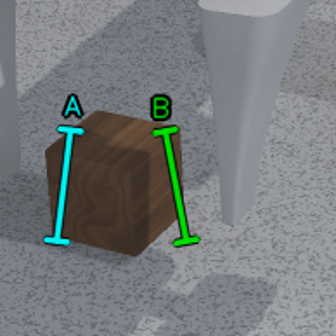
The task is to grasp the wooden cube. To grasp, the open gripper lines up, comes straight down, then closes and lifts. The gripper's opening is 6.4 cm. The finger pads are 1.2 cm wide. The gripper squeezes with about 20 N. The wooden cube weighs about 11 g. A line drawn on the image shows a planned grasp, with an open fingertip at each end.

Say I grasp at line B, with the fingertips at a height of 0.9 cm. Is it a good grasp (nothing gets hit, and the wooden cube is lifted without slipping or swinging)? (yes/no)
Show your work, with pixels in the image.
Open fingertips: (165, 131) and (186, 241)
Way in: clear.
The fingers overlap it by 1.7 cm from their tips.
They meet a corner or a slope.
That's too steep for friction to hold.
Answer: no
